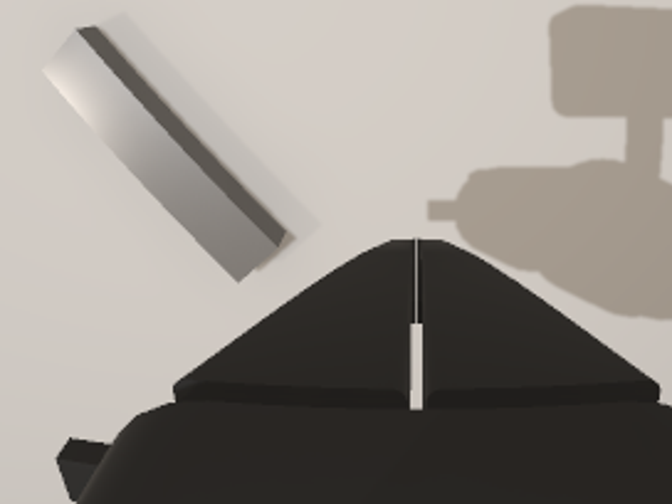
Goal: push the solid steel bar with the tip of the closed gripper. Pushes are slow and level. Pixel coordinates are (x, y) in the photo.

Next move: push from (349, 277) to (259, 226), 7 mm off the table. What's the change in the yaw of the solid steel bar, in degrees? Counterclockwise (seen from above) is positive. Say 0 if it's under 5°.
0
